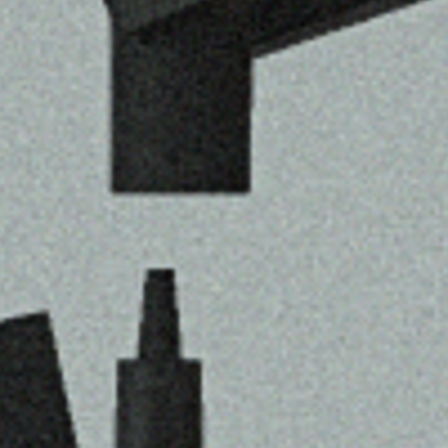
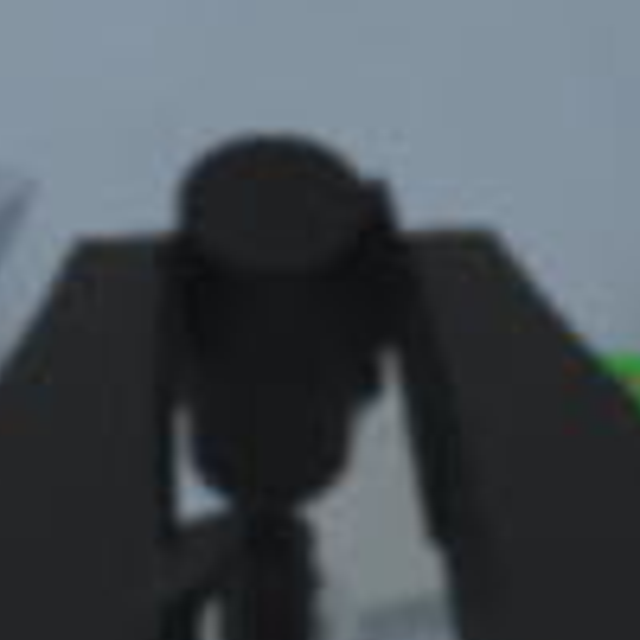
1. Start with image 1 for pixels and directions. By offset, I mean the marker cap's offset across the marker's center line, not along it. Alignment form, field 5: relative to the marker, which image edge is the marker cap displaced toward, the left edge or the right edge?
Right edge
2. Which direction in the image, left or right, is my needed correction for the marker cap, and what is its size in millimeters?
Left, 2 mm
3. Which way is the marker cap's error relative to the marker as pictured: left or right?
Right
